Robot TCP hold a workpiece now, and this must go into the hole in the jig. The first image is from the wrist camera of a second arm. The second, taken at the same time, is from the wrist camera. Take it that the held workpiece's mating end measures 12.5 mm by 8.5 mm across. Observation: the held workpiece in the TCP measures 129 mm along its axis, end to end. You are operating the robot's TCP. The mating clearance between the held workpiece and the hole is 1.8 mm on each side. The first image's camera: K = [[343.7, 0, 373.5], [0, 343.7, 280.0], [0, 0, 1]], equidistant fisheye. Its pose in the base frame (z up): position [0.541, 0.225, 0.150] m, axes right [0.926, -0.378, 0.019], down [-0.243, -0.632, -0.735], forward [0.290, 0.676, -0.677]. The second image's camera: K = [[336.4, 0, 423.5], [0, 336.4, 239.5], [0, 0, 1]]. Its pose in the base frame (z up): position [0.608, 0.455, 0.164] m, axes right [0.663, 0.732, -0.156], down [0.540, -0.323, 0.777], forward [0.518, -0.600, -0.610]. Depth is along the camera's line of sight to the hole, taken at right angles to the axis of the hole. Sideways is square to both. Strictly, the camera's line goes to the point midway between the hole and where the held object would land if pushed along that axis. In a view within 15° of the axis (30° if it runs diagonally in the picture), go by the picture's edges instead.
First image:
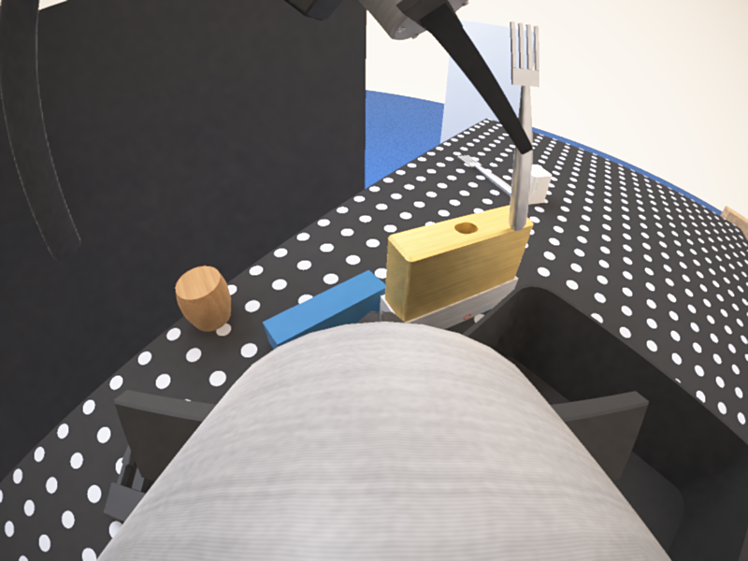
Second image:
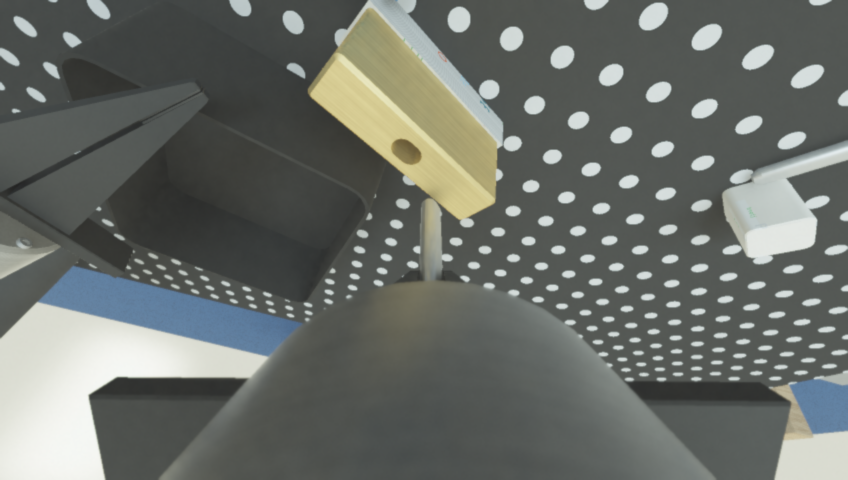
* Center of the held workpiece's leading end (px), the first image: (516, 229)
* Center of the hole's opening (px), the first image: (466, 228)
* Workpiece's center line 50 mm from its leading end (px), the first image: (523, 153)
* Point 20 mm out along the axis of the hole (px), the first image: (472, 200)
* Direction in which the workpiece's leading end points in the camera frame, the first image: [0.07, 0.85, 0.53]
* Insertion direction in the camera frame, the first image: [-0.02, 0.74, 0.68]
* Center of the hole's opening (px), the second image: (406, 152)
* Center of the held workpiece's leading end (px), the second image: (430, 203)
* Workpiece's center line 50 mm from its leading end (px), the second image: (431, 271)
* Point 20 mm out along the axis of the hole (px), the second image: (397, 179)
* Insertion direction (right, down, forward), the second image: [0.16, -0.78, 0.61]
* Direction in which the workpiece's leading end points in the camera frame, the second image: [0.01, -0.69, 0.73]
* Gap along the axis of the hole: 0.8 mm
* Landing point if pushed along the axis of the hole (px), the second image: (431, 202)
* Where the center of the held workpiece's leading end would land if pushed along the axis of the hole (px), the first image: (516, 230)

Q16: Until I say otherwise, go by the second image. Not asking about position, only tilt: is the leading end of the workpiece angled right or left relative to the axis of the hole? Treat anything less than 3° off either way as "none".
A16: Left

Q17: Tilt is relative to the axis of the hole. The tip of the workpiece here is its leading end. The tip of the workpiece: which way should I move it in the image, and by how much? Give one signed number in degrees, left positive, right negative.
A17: -6°

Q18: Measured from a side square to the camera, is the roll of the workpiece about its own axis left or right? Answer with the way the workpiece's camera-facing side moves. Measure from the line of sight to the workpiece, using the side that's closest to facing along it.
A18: Left

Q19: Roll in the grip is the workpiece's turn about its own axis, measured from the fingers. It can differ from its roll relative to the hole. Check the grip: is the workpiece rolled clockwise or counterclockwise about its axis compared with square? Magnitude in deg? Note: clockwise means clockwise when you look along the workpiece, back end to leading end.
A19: Counterclockwise, 28°

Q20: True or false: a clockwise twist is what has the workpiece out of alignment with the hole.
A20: True

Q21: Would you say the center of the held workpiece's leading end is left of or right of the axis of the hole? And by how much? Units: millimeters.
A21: Right, 18.6 mm

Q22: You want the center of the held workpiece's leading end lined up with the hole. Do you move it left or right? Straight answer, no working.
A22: Left

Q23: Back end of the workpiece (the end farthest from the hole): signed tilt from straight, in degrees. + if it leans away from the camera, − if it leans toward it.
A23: -10°

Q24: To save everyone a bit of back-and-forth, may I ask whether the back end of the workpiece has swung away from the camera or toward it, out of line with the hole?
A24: Toward

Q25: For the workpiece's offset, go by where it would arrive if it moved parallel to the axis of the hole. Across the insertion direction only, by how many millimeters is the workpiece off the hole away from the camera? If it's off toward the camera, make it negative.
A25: +29.5 mm

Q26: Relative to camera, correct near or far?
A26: Near
